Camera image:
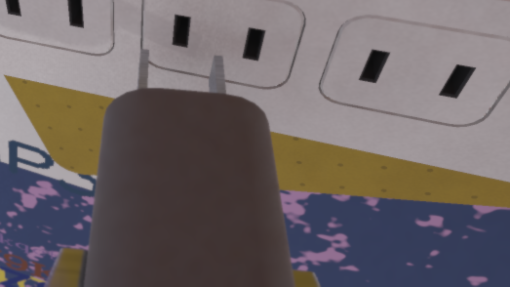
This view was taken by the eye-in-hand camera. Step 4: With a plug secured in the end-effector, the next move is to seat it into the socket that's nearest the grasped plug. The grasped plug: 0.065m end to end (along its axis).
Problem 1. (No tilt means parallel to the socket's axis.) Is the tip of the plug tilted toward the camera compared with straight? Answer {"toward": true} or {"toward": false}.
{"toward": false}
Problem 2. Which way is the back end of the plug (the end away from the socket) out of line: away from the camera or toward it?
Toward it
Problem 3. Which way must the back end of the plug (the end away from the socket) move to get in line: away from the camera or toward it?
Away from the camera
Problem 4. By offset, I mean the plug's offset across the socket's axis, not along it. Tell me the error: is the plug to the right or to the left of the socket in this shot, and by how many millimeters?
To the left, 5.3 millimeters
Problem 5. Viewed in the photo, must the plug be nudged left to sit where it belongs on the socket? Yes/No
No
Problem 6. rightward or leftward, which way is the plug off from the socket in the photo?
leftward
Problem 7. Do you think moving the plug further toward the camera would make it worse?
No
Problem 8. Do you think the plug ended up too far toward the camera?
No
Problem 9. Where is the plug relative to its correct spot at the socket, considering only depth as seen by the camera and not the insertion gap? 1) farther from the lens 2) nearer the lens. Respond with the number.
1
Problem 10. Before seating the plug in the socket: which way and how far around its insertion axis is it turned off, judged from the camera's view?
clockwise 3°
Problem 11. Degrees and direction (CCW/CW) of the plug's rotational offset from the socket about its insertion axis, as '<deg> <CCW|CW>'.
3 CW
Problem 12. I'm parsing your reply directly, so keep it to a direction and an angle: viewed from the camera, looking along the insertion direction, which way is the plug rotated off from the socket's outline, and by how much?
clockwise 3°
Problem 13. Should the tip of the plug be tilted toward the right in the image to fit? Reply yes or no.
yes
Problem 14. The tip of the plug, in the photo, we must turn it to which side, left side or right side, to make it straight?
right
